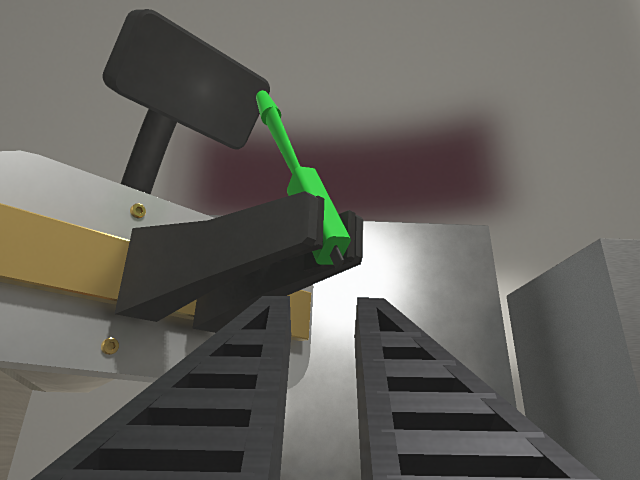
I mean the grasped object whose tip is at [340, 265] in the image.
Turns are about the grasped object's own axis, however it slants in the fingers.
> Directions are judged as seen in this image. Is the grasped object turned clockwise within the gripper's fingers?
No
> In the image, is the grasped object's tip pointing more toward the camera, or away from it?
Toward
